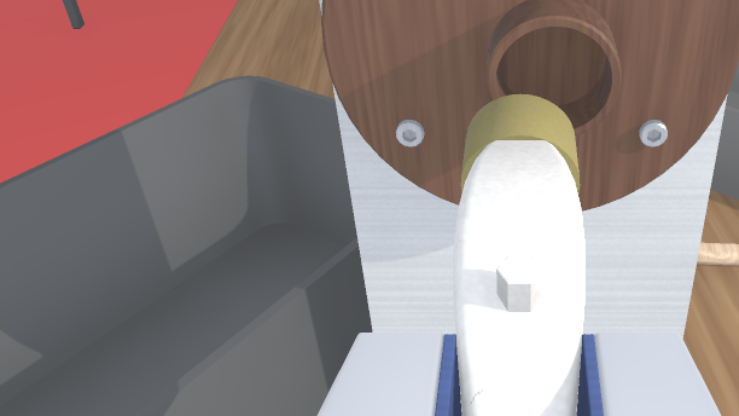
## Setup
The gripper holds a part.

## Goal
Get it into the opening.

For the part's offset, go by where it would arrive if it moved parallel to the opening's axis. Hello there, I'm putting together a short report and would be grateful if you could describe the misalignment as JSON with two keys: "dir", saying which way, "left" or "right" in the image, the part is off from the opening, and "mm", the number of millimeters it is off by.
{"dir": "left", "mm": 5.3}
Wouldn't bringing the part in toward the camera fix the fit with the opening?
Yes
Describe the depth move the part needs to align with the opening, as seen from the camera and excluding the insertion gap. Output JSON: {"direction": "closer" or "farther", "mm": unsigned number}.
{"direction": "closer", "mm": 8.9}
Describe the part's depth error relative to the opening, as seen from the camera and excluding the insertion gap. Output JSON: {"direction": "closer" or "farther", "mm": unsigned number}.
{"direction": "farther", "mm": 8.9}
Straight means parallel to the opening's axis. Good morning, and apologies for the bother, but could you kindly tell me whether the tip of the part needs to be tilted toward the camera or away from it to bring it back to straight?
Away
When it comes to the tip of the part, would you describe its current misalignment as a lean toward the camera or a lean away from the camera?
Toward
